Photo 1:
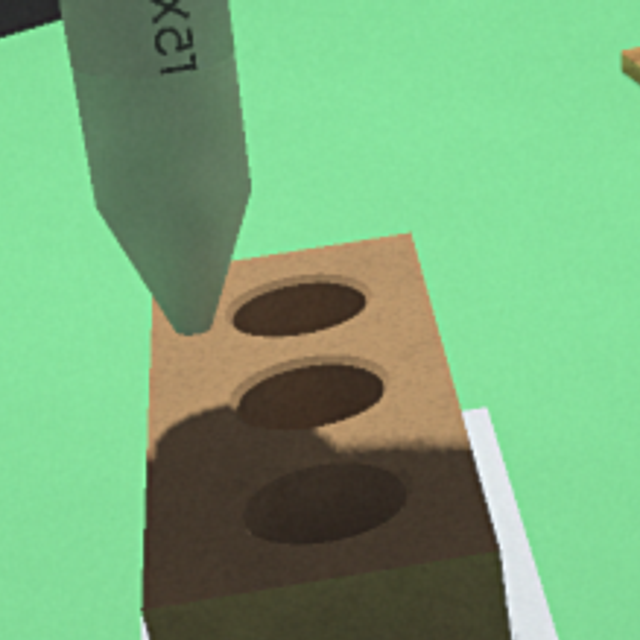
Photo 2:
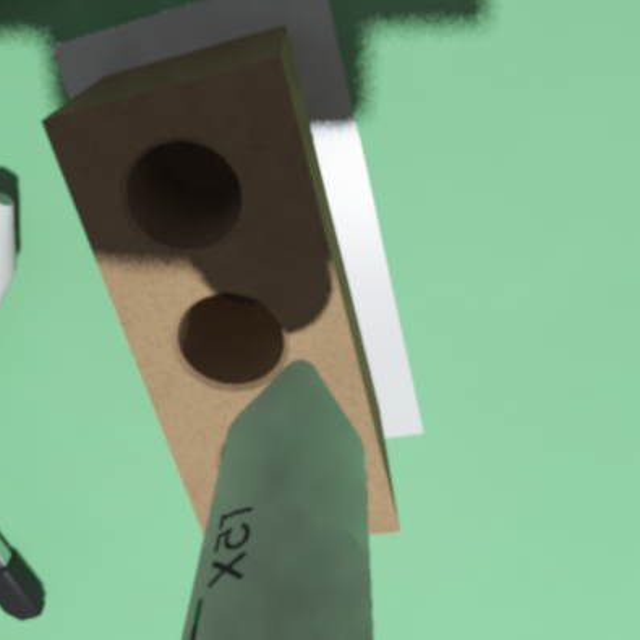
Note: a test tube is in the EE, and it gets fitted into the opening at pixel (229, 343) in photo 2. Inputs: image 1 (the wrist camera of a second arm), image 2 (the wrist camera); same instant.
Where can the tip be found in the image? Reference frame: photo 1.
(193, 328)
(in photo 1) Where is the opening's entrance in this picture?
(309, 391)
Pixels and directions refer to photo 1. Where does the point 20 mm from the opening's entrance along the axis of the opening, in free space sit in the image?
(284, 255)
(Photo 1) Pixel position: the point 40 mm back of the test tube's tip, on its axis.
(147, 21)
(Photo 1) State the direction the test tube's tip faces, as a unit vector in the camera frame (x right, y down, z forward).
[0.05, 0.83, 0.56]
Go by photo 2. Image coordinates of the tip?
(301, 371)
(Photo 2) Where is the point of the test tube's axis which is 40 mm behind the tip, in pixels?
(281, 597)
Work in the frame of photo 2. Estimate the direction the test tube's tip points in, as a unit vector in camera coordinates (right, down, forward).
[0.19, -0.42, 0.89]
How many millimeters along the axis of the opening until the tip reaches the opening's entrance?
11.8 mm
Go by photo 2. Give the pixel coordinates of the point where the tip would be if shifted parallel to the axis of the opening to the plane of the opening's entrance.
(301, 332)
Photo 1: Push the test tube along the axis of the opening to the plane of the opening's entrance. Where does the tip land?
(210, 406)
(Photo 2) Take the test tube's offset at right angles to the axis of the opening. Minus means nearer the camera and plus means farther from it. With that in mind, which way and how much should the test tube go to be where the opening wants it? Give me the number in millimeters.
+4.2 mm
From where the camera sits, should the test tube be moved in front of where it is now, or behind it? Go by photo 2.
behind
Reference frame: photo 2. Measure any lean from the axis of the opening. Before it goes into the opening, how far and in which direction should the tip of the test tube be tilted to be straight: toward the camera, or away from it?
3° away from the camera
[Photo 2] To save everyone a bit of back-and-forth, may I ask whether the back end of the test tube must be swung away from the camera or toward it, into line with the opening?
Toward
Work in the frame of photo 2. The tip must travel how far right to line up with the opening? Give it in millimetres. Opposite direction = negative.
-13.3
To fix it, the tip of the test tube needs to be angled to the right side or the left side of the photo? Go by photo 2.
It needs to be angled to the left side.
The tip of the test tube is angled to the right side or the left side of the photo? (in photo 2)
It is angled to the right side.
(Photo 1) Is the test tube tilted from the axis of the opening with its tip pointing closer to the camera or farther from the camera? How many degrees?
closer, 1°
